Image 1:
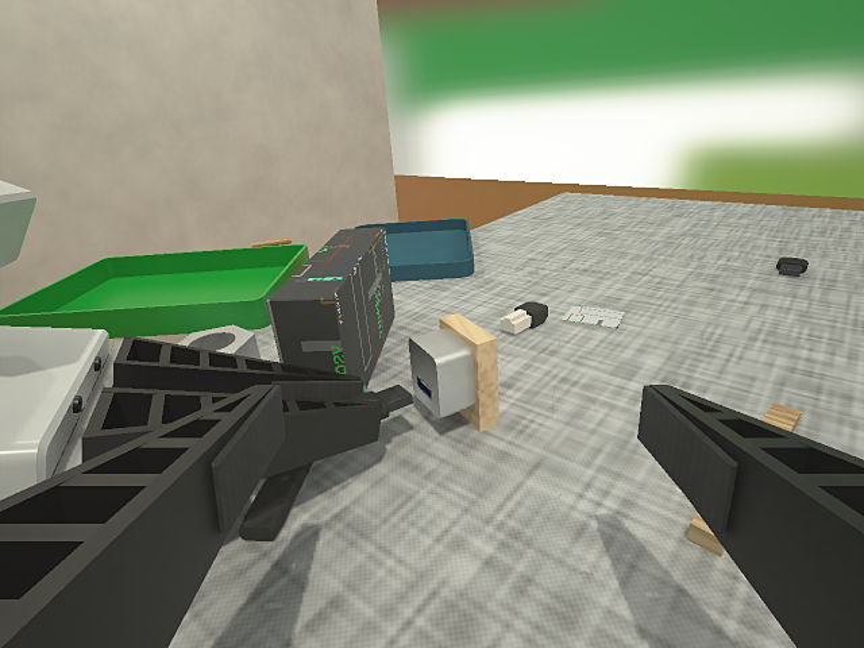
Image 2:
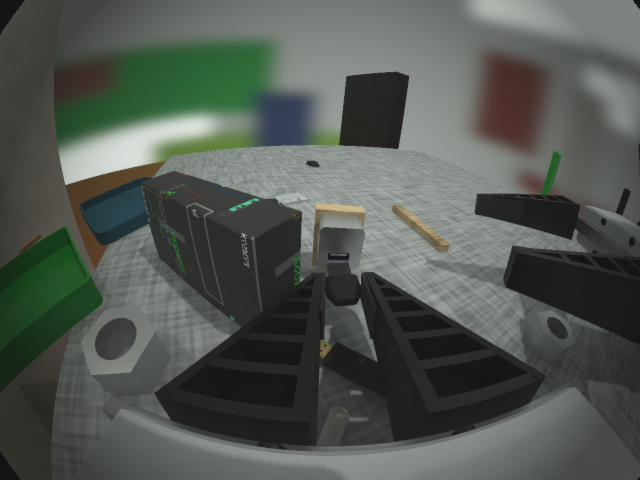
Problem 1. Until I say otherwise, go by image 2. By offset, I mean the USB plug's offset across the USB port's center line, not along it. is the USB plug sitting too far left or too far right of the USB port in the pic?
too far left
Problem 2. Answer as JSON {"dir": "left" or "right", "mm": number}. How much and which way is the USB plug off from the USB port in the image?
{"dir": "left", "mm": 1}
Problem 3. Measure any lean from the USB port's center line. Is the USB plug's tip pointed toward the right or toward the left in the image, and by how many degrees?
Toward the left, 3°
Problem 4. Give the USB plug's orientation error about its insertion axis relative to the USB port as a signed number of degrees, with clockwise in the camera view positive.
-5°
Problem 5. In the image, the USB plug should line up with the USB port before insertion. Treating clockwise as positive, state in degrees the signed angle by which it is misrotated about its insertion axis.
-5°
